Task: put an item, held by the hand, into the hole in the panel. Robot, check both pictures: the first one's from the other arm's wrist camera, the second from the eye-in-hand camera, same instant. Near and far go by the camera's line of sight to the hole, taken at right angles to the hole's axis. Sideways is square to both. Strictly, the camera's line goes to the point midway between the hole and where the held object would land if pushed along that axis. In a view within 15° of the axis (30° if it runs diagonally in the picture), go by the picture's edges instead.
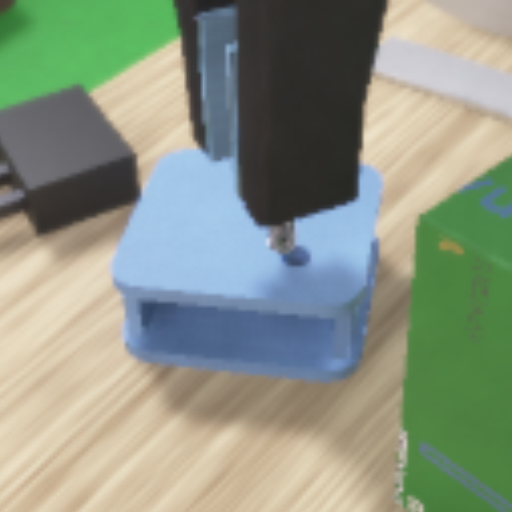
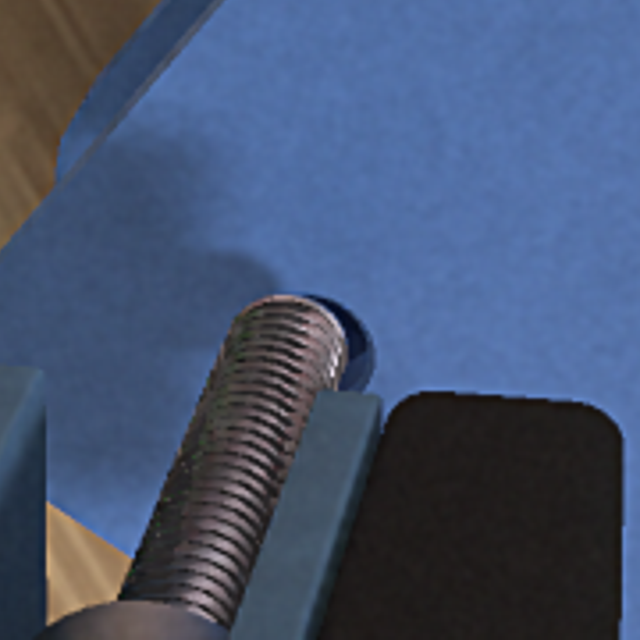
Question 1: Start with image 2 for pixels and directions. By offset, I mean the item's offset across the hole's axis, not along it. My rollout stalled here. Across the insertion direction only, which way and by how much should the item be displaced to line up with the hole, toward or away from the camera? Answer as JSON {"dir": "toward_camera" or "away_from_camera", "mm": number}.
{"dir": "away_from_camera", "mm": 2.6}
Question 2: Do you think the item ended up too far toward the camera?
Yes
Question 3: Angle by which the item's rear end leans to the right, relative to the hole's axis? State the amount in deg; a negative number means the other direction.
0.0
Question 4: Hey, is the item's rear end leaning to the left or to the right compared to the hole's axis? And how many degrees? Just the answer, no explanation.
0.0 degrees
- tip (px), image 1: [282, 245]
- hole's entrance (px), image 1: [296, 255]
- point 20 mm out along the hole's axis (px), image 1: [294, 165]
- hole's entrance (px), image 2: [304, 353]
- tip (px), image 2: [288, 342]
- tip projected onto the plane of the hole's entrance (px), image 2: [306, 297]
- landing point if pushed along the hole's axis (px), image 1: [282, 260]
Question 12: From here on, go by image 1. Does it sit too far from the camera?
No.
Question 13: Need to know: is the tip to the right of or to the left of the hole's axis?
left
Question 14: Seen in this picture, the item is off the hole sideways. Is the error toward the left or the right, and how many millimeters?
Toward the left, 2.5 mm
